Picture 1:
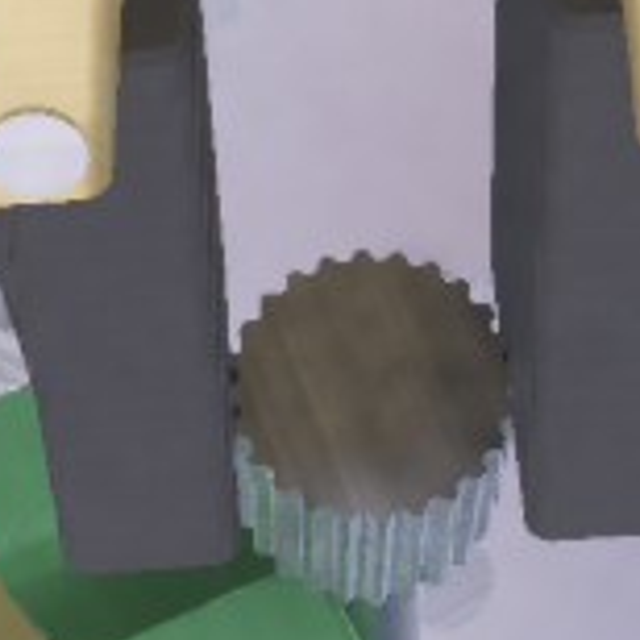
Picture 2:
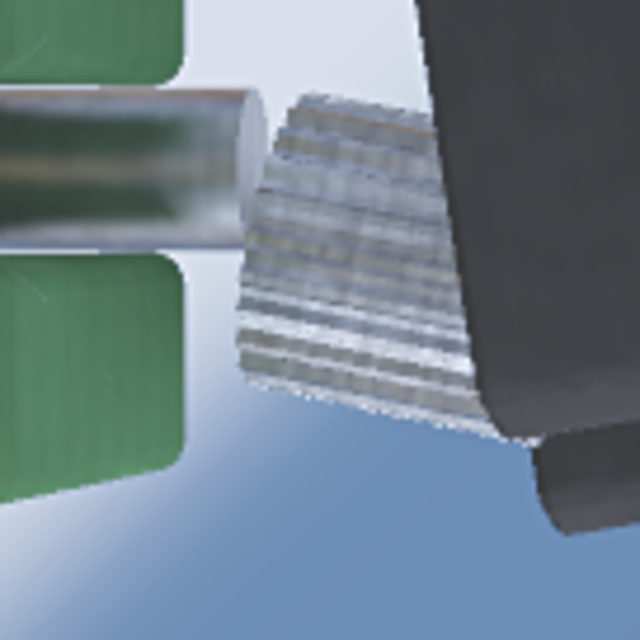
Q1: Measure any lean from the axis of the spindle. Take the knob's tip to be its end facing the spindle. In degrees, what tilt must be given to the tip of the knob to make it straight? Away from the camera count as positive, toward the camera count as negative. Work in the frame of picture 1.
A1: -11°
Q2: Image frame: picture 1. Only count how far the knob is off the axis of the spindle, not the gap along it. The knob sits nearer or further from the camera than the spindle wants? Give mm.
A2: Nearer, 3.6 mm.
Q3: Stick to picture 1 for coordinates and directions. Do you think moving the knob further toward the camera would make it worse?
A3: Yes
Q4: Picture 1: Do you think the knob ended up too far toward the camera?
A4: Yes
